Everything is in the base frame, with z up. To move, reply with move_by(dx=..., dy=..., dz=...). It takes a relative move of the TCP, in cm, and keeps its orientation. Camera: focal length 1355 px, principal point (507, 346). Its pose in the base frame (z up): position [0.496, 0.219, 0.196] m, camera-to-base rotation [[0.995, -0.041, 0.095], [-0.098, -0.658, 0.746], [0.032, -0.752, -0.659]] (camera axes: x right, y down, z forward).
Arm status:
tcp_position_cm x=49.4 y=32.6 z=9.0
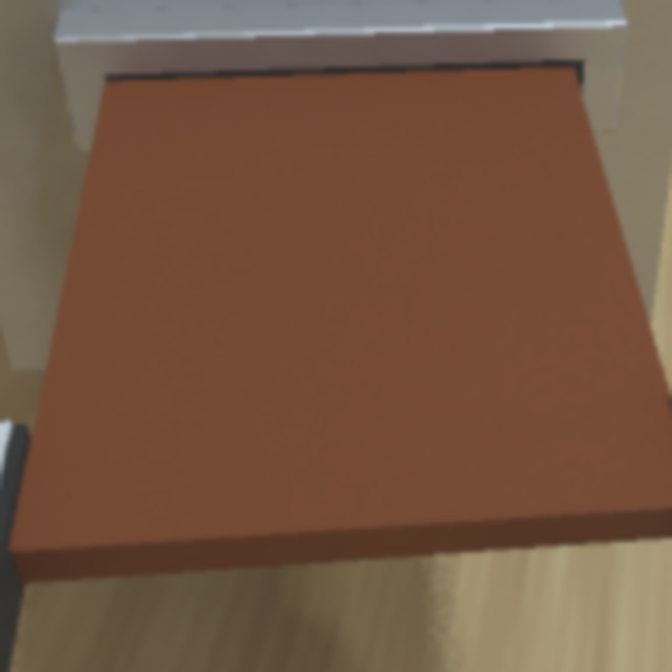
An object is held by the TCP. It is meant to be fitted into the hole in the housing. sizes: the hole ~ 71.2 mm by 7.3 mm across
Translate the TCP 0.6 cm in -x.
move_by(dx=-0.6, dy=0.0, dz=0.0)
